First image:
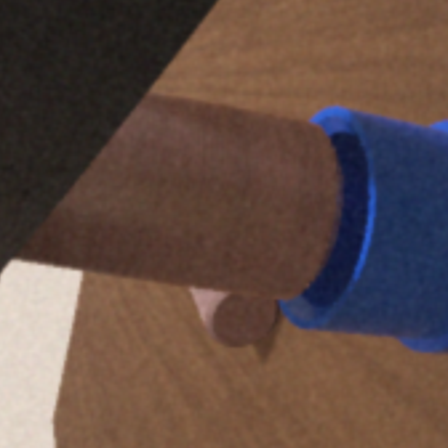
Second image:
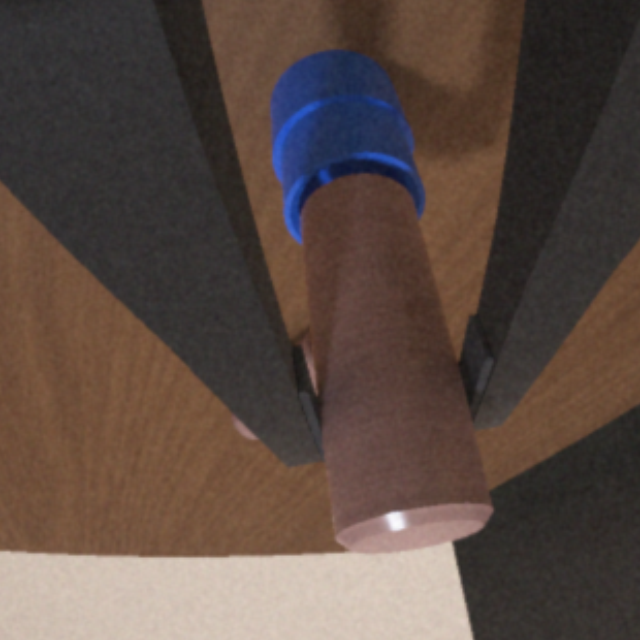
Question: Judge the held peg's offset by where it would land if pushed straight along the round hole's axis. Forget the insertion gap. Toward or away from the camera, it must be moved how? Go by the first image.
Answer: Away from the camera
